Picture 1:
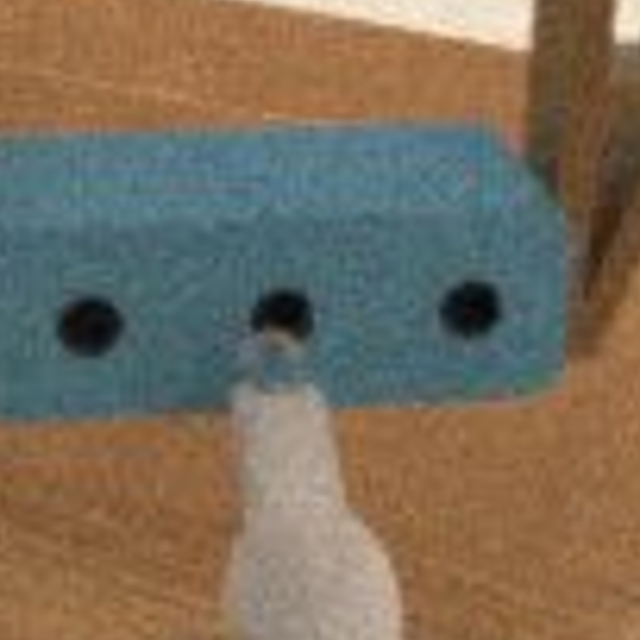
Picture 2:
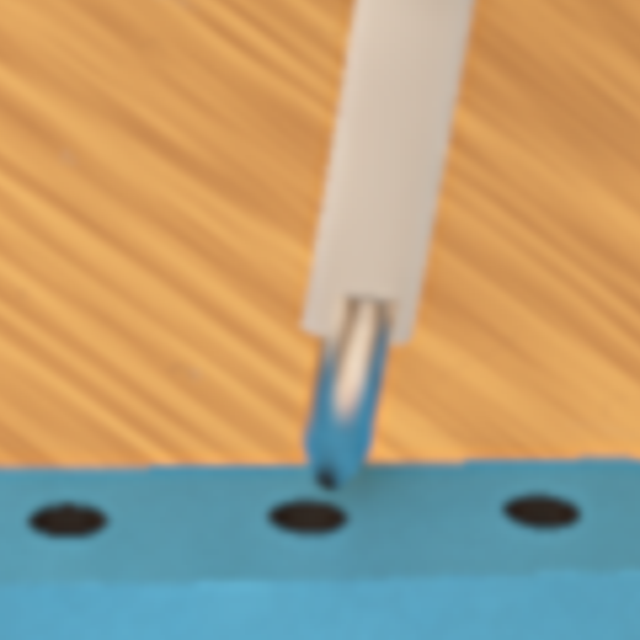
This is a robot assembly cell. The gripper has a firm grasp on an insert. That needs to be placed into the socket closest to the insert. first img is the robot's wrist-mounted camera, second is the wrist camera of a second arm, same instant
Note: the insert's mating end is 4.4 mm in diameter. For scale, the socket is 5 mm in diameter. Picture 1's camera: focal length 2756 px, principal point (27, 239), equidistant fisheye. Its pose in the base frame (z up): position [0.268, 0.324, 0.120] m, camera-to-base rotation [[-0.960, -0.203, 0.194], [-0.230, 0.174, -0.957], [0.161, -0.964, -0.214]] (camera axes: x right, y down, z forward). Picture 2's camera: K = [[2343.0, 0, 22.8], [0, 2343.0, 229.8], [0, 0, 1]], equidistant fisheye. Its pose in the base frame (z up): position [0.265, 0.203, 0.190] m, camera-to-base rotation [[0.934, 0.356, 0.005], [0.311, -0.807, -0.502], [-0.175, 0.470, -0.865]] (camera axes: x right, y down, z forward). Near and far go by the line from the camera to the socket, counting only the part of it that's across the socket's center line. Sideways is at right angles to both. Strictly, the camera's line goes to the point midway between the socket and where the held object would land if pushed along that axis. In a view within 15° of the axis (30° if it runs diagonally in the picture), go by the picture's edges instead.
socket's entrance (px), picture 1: (282, 318)
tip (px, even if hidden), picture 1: (267, 345)
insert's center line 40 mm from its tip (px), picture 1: (306, 578)
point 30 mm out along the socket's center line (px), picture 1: (364, 501)
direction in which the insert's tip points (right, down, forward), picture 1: [0.02, -0.32, 0.95]
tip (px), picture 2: (328, 482)
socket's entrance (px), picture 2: (307, 517)
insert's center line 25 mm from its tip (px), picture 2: (398, 100)
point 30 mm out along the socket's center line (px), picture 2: (325, 40)
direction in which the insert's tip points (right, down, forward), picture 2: [-0.11, 0.91, 0.39]
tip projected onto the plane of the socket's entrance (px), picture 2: (327, 506)
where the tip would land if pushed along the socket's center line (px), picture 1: (264, 336)
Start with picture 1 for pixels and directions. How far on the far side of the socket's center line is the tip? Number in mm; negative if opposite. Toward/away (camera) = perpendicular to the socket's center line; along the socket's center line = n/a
0.7
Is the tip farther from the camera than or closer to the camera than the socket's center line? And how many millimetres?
farther, 0.7 mm
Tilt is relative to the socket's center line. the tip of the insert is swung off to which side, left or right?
right
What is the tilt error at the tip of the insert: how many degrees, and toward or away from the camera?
6° away from the camera
